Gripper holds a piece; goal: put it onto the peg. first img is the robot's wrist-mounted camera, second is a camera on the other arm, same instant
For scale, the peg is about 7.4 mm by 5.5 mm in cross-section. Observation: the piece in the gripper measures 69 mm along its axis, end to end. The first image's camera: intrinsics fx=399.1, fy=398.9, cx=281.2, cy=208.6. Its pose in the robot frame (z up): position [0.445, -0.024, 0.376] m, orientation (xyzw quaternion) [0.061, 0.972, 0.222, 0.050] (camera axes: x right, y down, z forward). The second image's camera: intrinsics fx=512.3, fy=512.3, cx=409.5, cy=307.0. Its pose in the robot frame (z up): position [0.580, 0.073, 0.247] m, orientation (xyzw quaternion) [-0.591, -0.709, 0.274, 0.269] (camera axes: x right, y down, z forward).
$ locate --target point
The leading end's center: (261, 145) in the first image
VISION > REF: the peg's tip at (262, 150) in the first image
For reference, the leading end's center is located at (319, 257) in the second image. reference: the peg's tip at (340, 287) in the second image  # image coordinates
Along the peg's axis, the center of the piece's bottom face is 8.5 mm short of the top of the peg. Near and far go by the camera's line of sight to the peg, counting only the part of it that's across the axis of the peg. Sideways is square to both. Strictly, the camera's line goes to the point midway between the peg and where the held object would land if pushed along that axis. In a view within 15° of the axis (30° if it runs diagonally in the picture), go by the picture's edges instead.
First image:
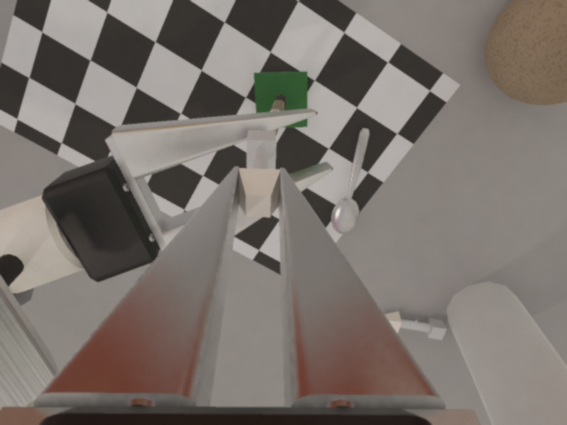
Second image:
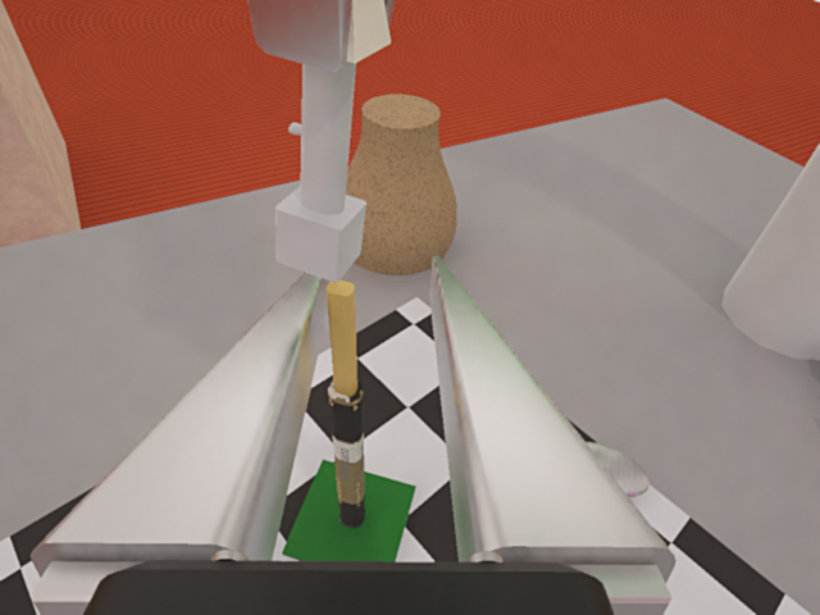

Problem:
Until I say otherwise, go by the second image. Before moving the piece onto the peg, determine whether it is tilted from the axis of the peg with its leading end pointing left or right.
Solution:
Left

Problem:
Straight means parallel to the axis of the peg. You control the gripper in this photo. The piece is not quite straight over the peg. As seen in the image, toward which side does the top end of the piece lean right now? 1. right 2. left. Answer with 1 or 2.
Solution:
1

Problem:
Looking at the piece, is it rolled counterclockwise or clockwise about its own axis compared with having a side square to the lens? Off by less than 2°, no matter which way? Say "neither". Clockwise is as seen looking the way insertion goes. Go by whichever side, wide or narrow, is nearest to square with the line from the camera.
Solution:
Clockwise

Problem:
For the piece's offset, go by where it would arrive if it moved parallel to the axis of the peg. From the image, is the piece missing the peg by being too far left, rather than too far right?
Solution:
Yes

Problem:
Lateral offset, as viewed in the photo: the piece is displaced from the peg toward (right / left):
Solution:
Left

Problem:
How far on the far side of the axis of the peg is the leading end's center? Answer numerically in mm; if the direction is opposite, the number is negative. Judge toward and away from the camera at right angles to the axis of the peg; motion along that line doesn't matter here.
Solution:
3

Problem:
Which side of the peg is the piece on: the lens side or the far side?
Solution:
the far side

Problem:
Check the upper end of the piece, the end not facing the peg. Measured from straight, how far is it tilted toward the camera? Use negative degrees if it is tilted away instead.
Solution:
-3°
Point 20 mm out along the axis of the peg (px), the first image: (258, 161)
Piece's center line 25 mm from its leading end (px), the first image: (260, 163)
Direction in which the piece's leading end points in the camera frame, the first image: [-0.02, -0.50, 0.86]
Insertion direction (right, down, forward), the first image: [0.07, -0.44, 0.90]
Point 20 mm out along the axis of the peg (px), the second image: (337, 227)
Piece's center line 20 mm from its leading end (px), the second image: (323, 188)
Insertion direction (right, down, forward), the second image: [-0.06, 0.71, 0.71]
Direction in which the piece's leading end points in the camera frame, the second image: [-0.15, 0.74, 0.65]
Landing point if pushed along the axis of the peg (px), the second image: (321, 281)
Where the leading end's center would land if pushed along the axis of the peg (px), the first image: (263, 140)

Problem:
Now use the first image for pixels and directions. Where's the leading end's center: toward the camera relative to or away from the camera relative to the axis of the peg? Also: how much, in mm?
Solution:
5 mm toward

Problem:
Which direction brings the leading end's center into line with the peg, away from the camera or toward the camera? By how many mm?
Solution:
5 mm away
